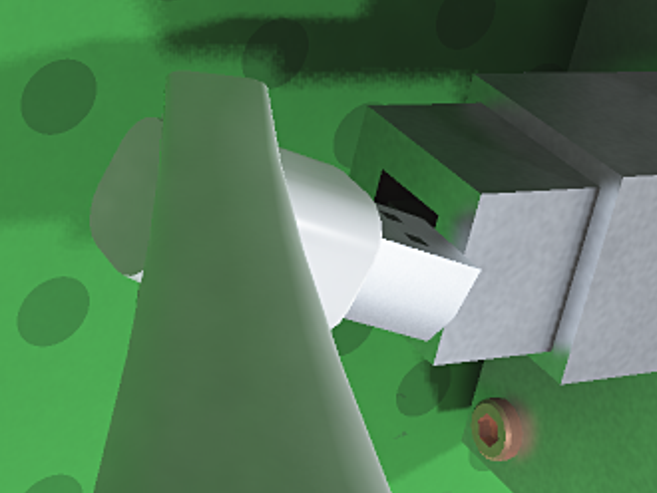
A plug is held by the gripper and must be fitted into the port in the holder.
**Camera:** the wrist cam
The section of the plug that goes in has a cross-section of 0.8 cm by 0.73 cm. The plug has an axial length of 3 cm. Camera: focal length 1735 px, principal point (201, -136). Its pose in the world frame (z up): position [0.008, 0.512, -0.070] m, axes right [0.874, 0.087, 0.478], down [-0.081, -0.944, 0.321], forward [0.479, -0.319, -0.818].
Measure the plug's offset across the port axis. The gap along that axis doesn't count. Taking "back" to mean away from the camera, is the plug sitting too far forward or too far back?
too far forward
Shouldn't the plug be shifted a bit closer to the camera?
No
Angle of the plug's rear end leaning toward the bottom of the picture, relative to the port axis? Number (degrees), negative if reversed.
-15
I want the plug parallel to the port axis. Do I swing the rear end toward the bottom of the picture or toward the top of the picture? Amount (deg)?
Down, 15 degrees
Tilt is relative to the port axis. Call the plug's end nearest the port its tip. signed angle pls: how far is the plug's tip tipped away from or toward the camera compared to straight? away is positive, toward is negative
+9°
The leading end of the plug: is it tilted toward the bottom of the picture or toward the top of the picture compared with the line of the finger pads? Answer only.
Down
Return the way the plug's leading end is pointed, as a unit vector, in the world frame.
[0.90, -0.43, 0.02]
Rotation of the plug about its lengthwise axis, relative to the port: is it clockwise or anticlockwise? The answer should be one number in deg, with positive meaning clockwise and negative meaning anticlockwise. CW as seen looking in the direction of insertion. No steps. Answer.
+1
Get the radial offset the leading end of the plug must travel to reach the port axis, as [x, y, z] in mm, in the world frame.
[0.0, 0.0, -8.2]
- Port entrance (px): (399, 231)
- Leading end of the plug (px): (431, 283)
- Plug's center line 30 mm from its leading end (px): (140, 195)
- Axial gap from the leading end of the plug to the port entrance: 3 mm
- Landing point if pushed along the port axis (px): (457, 281)
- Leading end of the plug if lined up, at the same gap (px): (373, 233)
